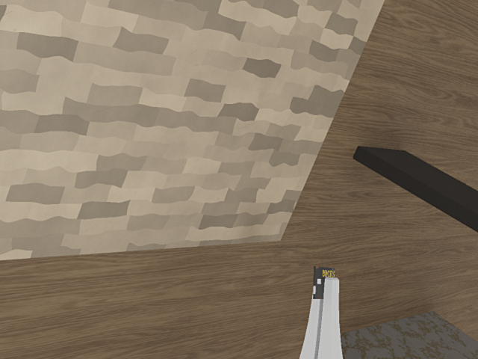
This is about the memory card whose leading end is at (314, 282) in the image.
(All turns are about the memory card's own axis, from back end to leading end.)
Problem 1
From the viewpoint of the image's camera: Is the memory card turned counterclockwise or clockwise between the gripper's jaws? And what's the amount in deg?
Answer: Counterclockwise, 3°

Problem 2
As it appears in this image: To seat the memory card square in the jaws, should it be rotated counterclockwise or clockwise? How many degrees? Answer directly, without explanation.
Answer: Clockwise, 3°

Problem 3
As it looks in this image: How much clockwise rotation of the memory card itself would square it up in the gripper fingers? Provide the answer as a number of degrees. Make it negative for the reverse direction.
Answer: 3
